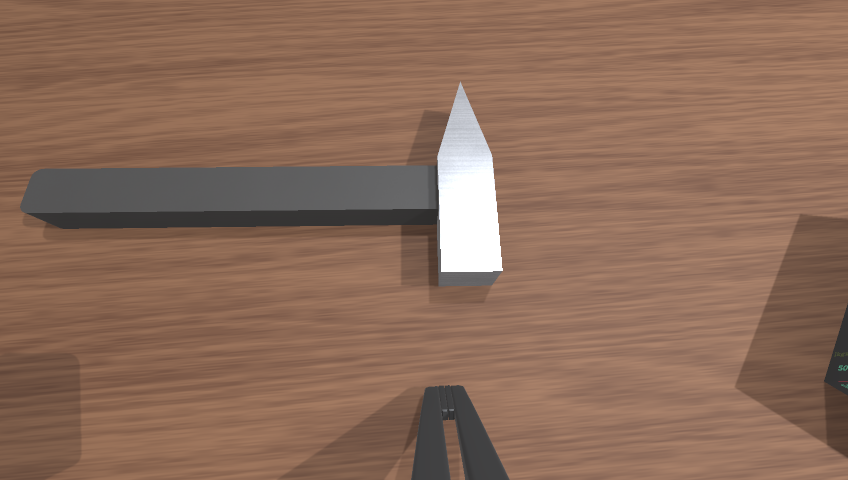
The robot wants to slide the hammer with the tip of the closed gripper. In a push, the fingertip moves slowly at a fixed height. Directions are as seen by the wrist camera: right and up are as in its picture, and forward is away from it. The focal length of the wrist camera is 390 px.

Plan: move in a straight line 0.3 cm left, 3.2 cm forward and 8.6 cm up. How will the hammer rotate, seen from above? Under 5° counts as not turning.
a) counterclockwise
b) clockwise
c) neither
c

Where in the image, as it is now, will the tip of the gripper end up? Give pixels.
(435, 186)
